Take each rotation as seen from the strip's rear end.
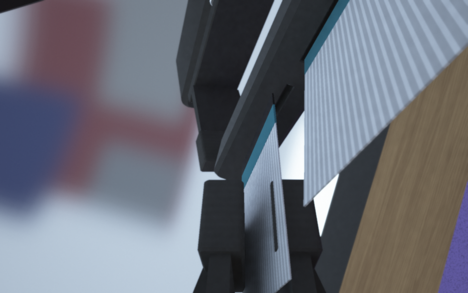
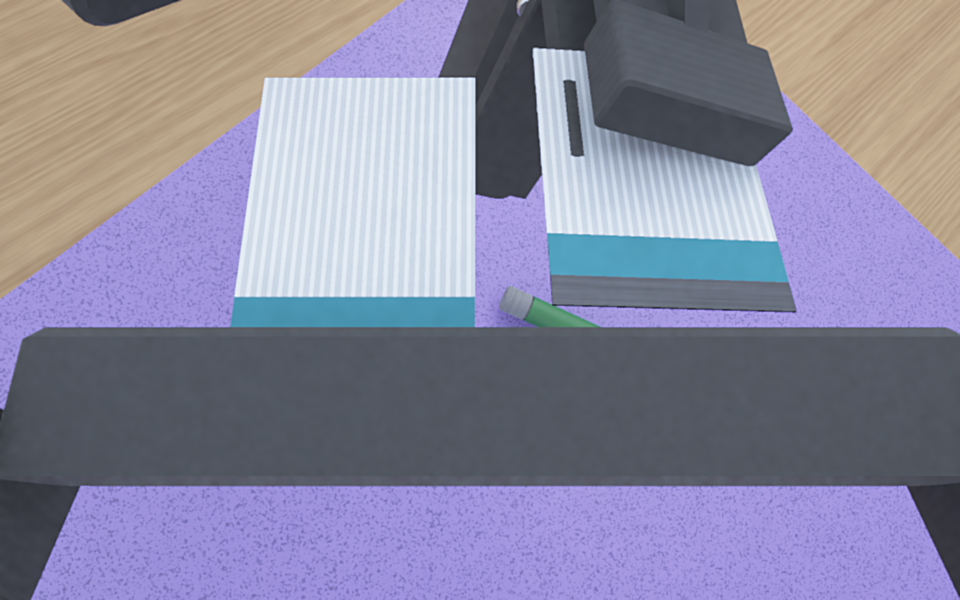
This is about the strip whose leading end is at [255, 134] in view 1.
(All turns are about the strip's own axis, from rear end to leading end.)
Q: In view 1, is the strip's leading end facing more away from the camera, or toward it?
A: away

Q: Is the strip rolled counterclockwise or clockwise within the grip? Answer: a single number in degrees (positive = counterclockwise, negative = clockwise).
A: -15

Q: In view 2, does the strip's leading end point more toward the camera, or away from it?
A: toward
